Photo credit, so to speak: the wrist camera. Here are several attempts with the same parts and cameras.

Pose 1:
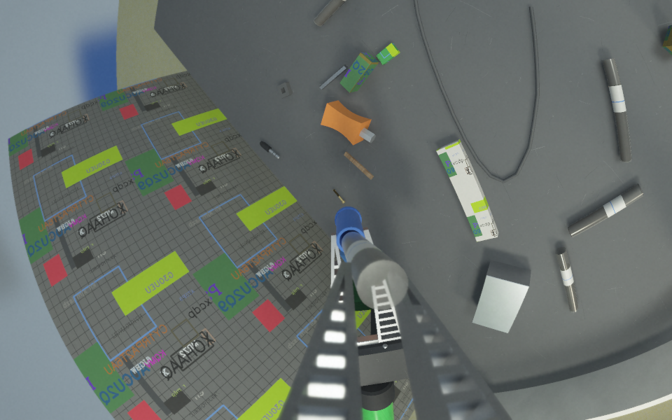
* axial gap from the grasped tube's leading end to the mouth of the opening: 15.3 mm

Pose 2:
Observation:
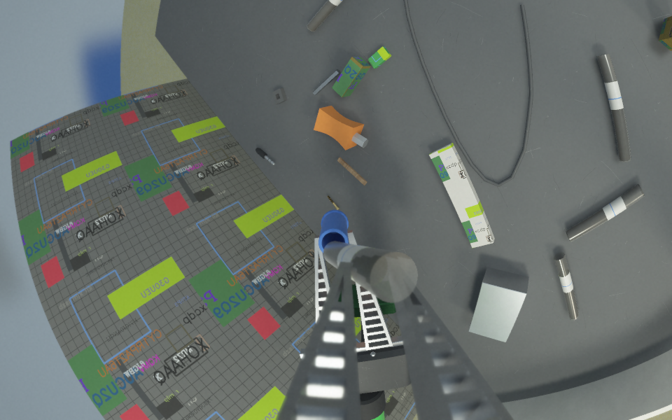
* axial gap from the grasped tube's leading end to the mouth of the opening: 12.4 mm

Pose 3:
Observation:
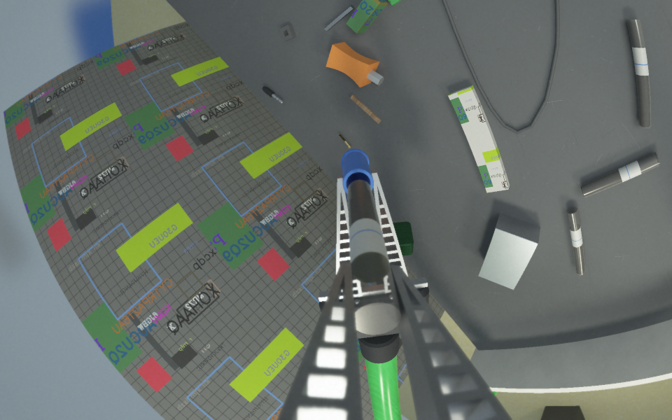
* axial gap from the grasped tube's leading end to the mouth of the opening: 12.7 mm

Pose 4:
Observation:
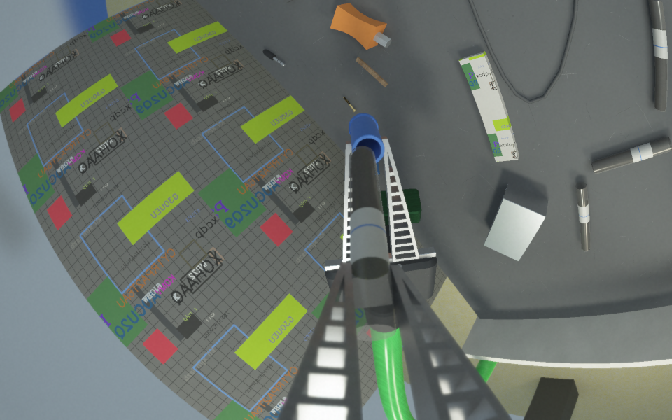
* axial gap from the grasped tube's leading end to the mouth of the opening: 14.4 mm

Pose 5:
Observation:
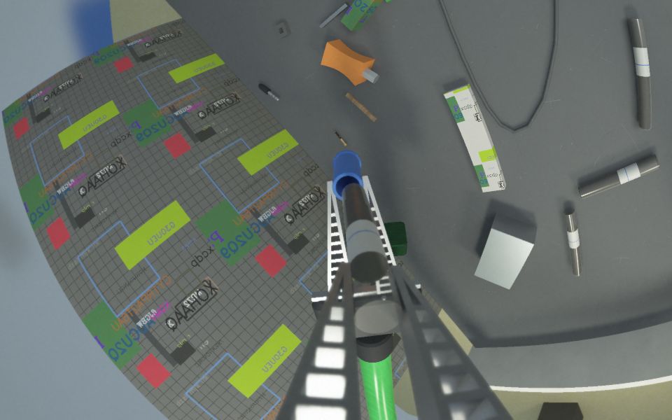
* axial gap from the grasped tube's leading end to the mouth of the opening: 10.6 mm

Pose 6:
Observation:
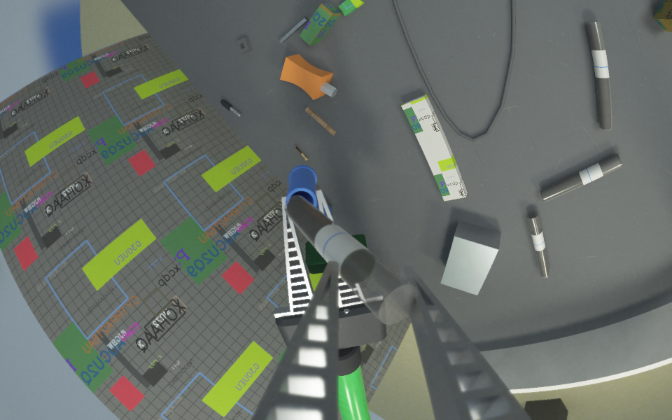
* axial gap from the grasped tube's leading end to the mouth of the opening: 13.8 mm

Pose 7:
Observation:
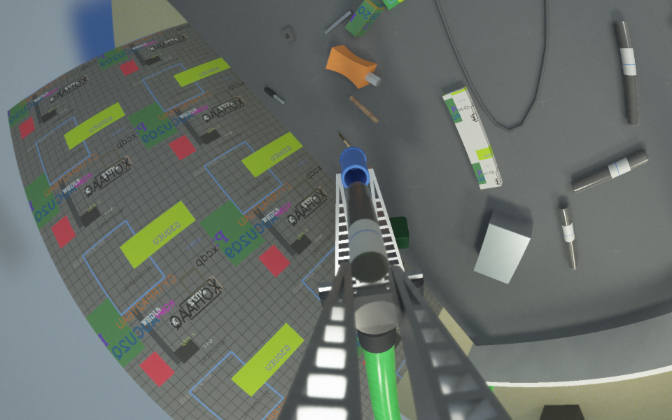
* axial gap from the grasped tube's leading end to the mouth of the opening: 29.5 mm
